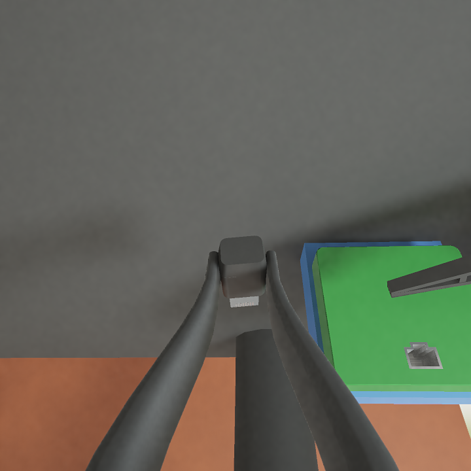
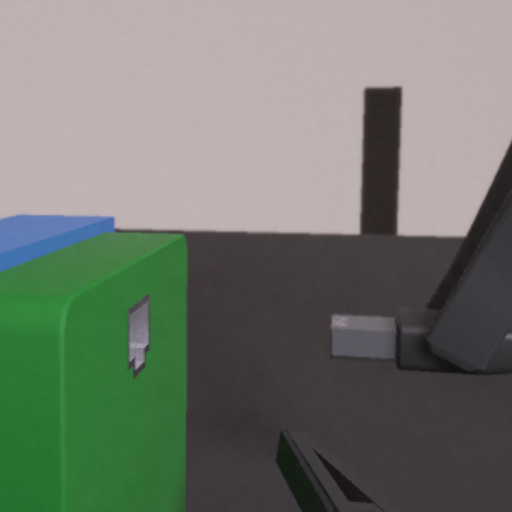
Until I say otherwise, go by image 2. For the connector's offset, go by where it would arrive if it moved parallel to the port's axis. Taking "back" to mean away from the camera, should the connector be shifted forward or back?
forward
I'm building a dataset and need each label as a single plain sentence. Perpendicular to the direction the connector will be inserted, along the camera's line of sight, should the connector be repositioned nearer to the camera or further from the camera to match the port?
It should be repositioned nearer to the camera.
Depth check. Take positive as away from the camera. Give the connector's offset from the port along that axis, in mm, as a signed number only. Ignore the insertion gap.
+82.5
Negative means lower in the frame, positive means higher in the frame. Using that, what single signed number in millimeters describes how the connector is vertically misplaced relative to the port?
+1.4 mm
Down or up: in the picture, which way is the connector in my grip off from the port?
up
